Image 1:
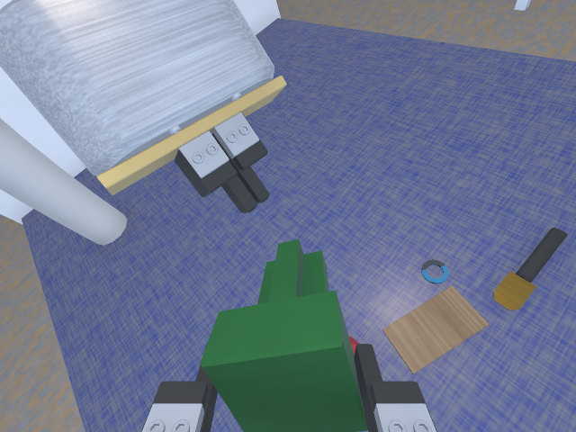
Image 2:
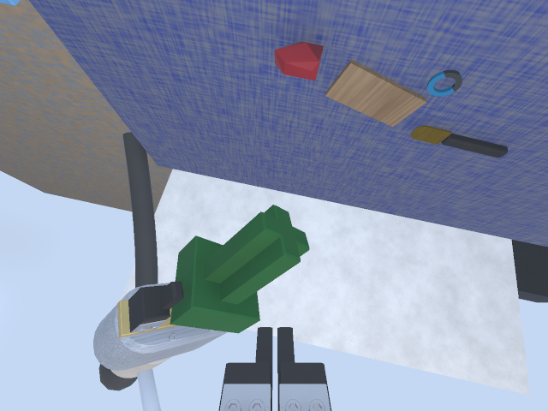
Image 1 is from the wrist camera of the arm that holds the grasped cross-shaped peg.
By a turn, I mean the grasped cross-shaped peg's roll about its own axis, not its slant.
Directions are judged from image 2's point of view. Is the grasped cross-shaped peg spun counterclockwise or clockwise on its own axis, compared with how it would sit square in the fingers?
Clockwise
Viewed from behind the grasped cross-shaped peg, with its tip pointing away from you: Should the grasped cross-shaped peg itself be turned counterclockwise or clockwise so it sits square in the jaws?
Clockwise
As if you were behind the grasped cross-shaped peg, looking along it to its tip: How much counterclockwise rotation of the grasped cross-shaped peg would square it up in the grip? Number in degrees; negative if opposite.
-16
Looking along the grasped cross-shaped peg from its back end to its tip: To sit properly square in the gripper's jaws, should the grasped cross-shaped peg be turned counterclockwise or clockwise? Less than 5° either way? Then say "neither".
Clockwise
